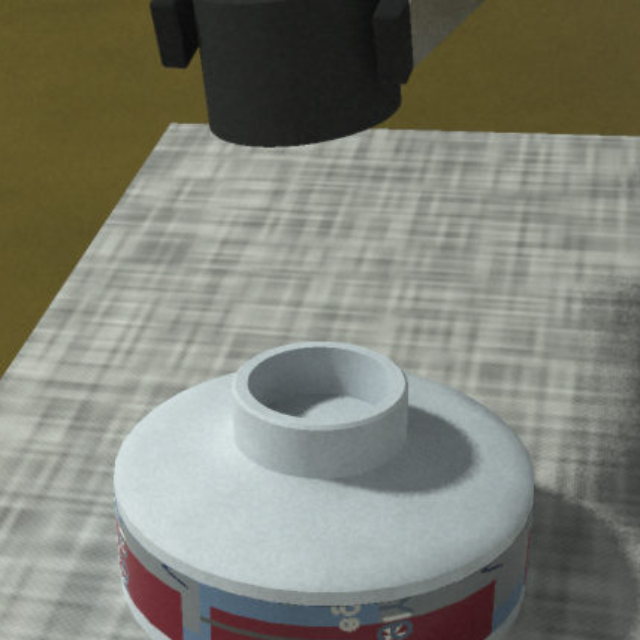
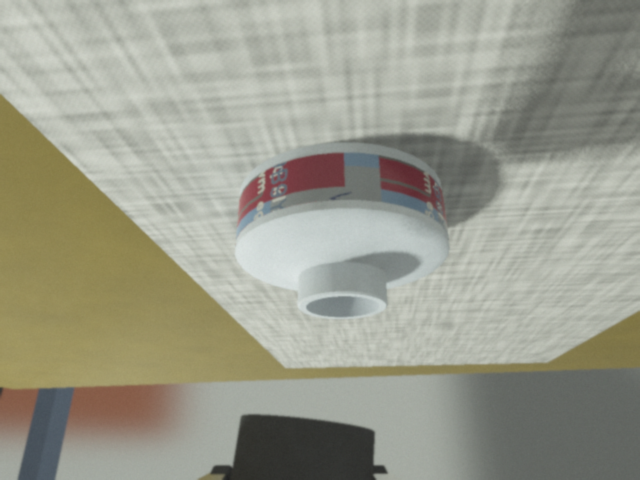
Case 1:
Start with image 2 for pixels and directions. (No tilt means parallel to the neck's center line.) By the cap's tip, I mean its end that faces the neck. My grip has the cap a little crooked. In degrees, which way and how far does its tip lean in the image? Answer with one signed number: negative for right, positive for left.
-6°
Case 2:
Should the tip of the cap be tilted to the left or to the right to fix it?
The tip should be tilted to the left.
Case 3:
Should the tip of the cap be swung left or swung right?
It should be swung left.
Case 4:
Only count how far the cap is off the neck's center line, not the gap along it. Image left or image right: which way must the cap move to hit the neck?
Image right
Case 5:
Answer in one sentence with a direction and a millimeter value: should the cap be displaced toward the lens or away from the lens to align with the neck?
It should be displaced 29.7 mm away from the lens.
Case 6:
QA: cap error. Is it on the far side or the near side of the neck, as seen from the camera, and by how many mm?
Near side, 29.7 mm
